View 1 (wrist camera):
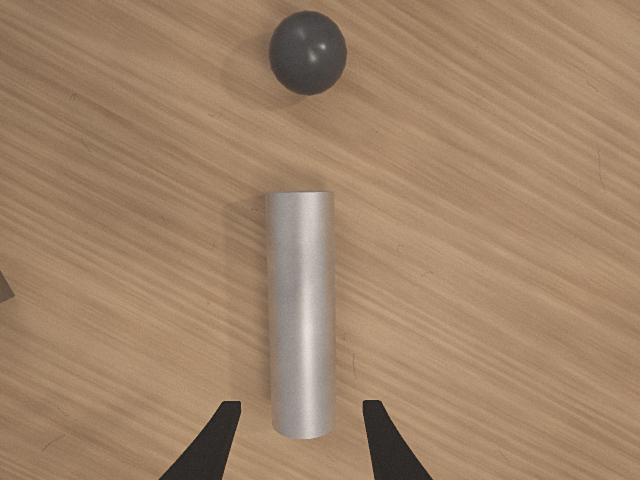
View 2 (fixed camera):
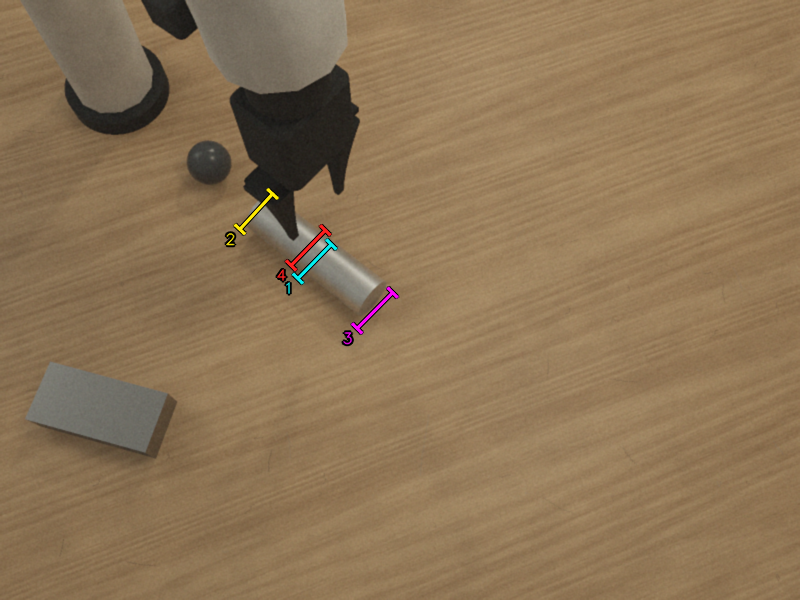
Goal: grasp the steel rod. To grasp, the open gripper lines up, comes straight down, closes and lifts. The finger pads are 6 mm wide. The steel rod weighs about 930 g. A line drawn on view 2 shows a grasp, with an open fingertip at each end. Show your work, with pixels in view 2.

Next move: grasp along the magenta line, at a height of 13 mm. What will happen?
Open fingertips: (357, 328) and (392, 292)
Way in: clear.
Between the pads: nothing. They close 3 mm to the side of it.
Answer: The fingers miss it, and close on air.
